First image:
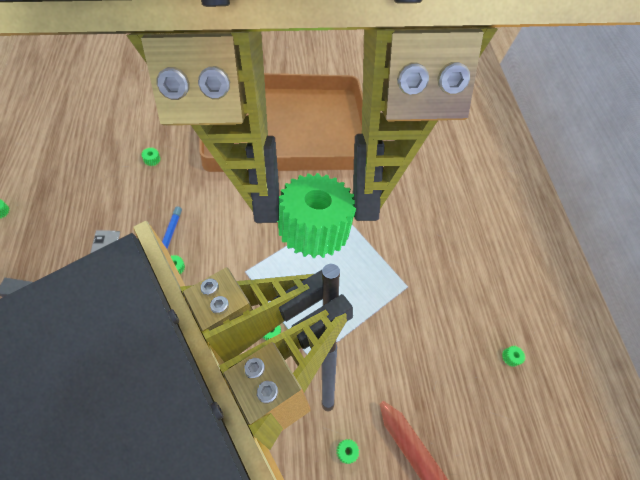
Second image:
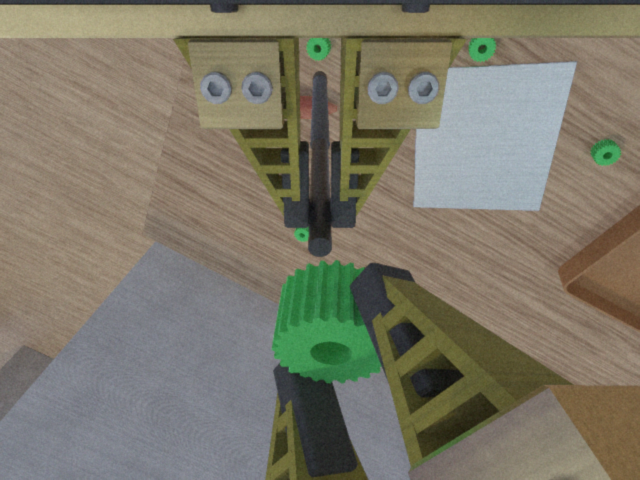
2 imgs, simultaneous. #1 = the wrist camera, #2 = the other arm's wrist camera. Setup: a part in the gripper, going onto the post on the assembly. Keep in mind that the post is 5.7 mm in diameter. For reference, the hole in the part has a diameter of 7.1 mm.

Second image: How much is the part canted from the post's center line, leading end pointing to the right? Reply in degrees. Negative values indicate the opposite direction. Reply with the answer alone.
4
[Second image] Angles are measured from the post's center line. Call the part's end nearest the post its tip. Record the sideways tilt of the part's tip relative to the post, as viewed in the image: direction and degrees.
Right, 4°
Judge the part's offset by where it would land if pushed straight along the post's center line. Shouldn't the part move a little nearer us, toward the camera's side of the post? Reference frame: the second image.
No
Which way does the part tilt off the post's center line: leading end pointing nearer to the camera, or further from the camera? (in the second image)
nearer
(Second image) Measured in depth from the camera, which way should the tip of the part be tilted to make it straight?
Away from the camera
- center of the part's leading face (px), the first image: (313, 229)
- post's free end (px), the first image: (331, 270)
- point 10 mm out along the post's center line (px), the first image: (331, 251)
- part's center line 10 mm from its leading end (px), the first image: (317, 204)
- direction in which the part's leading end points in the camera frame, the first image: [-0.11, 0.62, 0.77]
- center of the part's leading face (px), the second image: (334, 297)
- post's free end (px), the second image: (320, 247)
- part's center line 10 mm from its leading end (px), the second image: (331, 343)
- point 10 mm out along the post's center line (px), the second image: (320, 276)
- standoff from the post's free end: 20.4 mm
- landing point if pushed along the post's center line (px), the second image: (331, 232)
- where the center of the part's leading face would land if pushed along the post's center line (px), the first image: (315, 271)
